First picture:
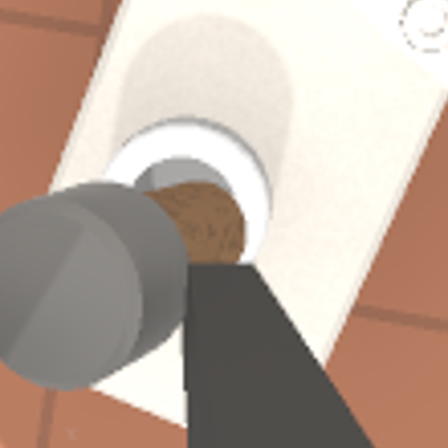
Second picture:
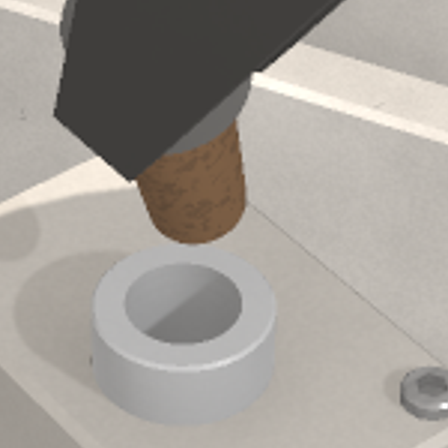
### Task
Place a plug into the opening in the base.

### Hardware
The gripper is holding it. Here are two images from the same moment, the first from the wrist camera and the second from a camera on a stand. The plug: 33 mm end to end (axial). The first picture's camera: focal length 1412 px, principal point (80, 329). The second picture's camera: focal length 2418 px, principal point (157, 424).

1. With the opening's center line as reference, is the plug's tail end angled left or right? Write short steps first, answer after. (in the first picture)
Leading end at (200, 230)
30 mm back along its center line: (64, 290)
If it were straight, that would be at (177, 290)
The difference has a component of 115.2 px left
At about 11.63 px/mm, that's 115.2 / 11.63 = 9.9 mm
Its tail end leans asin(9.9 / 30) = 19° that way, so its leading end points right
Answer: Left

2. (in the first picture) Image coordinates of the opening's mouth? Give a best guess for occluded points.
(180, 212)

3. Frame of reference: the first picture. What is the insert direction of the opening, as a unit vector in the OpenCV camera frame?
[0.15, -0.24, 0.96]

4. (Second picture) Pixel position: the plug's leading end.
(197, 201)

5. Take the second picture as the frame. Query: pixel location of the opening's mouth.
(183, 303)

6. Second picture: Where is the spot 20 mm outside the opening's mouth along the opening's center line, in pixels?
(184, 157)

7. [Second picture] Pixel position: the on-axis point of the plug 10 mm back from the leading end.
(183, 148)

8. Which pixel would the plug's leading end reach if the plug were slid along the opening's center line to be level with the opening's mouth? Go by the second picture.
(196, 286)

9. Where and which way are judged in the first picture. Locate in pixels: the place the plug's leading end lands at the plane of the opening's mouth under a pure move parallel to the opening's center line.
(207, 212)

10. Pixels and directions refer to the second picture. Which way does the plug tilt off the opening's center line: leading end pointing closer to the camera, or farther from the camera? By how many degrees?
Farther, 17 deg

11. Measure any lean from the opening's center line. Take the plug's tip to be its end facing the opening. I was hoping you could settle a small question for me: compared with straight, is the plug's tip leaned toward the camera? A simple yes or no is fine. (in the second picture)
No
